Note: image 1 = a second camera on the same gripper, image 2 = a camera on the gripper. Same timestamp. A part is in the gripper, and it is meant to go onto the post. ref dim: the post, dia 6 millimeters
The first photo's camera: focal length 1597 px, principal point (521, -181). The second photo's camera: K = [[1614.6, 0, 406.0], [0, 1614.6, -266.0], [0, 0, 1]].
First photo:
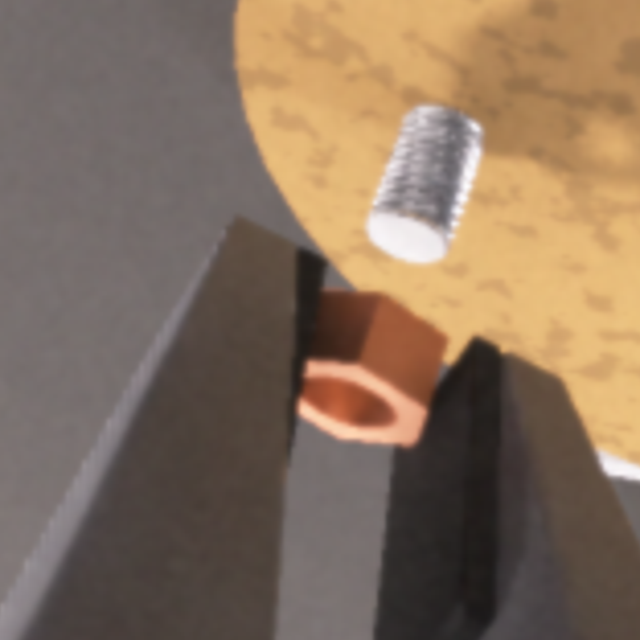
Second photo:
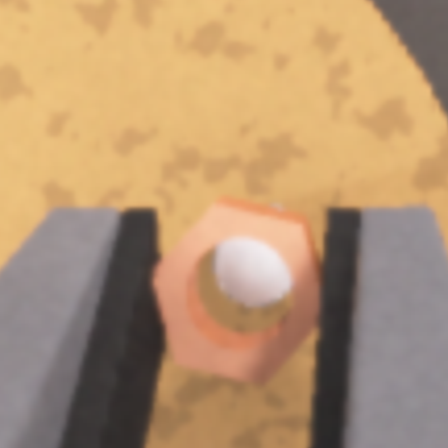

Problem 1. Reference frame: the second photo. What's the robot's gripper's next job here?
It's lined up and straight, so guide it straight on.
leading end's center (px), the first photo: (373, 329)
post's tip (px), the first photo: (406, 239)
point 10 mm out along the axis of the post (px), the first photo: (358, 376)
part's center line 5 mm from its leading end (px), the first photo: (348, 401)
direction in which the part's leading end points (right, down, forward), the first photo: [0.25, -0.68, 0.69]
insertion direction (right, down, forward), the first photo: [0.25, -0.68, 0.69]
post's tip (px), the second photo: (255, 263)
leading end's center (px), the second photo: (247, 280)
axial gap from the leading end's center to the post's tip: 6.8 mm
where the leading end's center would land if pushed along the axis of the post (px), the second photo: (257, 264)
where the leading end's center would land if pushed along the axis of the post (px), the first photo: (405, 238)
